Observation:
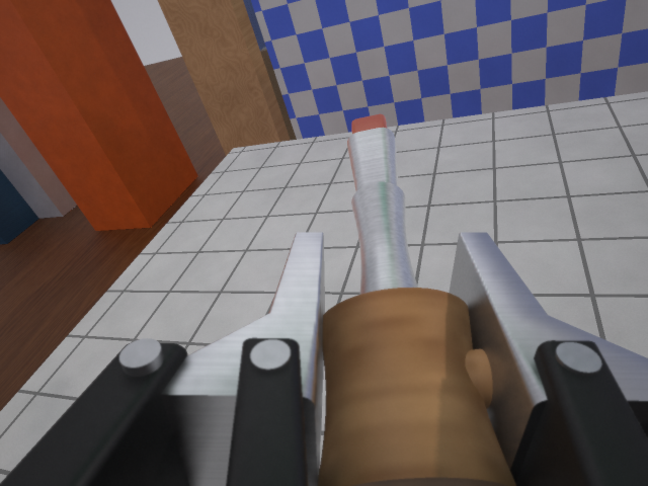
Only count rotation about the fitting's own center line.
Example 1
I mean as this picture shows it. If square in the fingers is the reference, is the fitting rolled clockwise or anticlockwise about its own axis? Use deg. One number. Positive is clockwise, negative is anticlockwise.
-12
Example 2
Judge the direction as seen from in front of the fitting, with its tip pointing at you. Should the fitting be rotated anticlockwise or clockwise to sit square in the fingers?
anticlockwise
